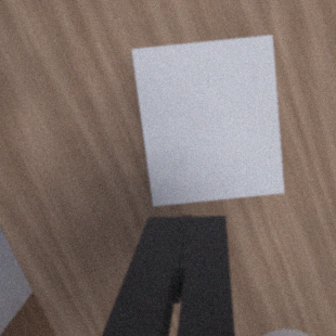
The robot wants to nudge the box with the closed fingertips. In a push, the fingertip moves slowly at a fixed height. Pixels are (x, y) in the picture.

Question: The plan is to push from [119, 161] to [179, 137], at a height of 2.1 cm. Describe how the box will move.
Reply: It slides along with almost no turn.
